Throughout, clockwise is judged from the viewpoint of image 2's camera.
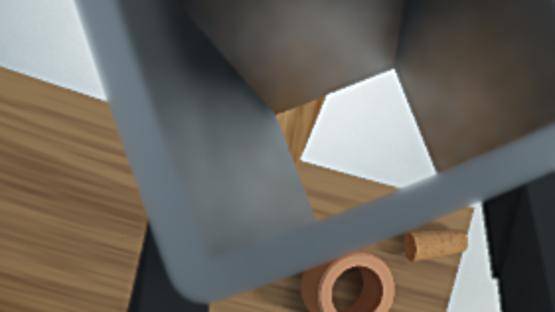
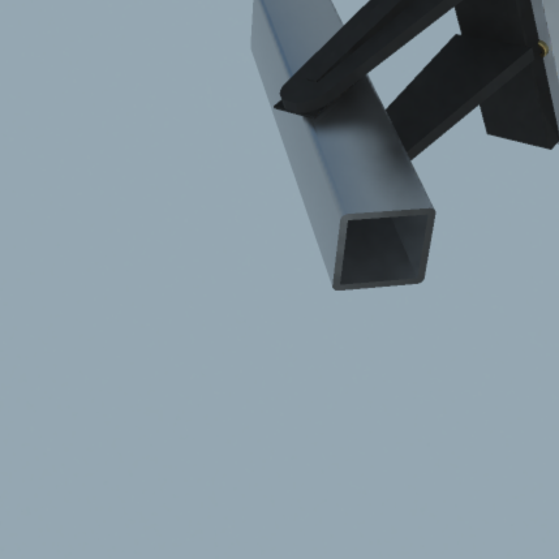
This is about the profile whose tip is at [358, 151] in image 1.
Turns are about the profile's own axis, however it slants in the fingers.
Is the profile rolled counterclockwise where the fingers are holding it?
no
